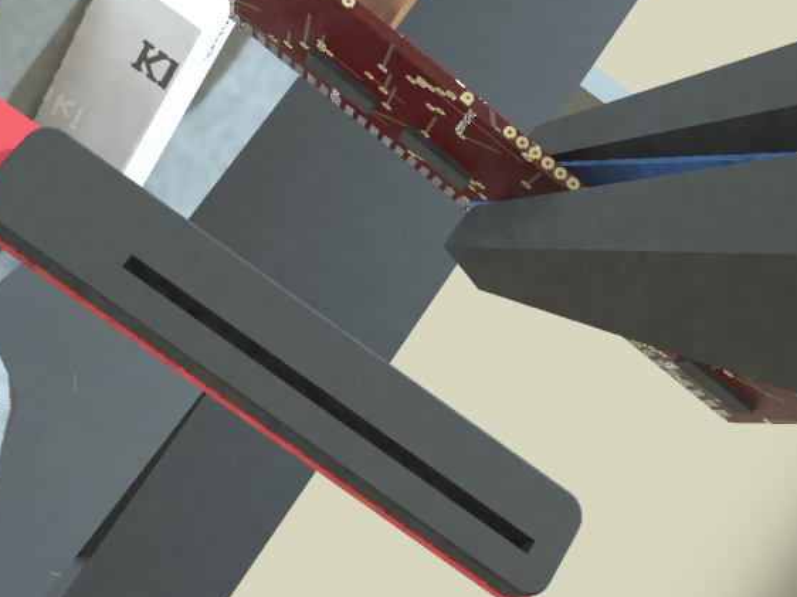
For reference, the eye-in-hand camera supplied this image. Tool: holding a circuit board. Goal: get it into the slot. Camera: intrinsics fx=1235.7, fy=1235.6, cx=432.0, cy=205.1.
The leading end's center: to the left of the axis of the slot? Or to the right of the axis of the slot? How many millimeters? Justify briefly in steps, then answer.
Leading end at (483, 216), slot at (330, 405)
Gap along the axis ≈ 60.3 mm
Pushed straight in, it lands at (371, 328)
Its miss has a component of 39.5 px to the right
Scale that way ≈ 5.83 px/mm
Offset = 39.5 / 5.83 = 6.8 mm
Answer: 6.8 mm right
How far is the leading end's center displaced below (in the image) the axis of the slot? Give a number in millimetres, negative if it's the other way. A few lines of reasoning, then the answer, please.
Leading end at (483, 216), slot at (330, 405)
Gap along the axis ≈ 60.3 mm
Pushed straight in, it lands at (371, 328)
Its miss has a component of 78.9 px toward the top of the picture
Scale that way ≈ 5.87 px/mm
Offset = 78.9 / 5.87 = 13.4 mm
Answer: -13.4
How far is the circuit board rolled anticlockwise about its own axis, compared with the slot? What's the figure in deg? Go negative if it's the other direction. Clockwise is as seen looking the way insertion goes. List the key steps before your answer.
Across its leading end, its midline runs from (244, 22) to (720, 408)
Matched to the slot, that would run from (232, 36) to (729, 393)
So it's rolled about 3° clockwise
Answer: -3
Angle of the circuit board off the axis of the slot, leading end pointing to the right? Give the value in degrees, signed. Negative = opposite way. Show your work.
Leading end at (483, 216)
30 mm back along its center line: (540, 171)
If it were straight, that would be at (573, 125)
The difference has a component of 32.9 px to the left
At about 9.07 px/mm, that's 32.9 / 9.07 = 3.6 mm
Its tail end leans asin(3.6 / 30) = 7° that way, so its leading end points to the right
Answer: 7
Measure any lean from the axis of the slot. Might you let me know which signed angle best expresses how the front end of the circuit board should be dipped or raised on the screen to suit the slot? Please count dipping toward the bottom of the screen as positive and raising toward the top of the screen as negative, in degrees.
+10°
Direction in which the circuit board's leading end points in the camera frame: [-0.16, 0.16, 0.97]
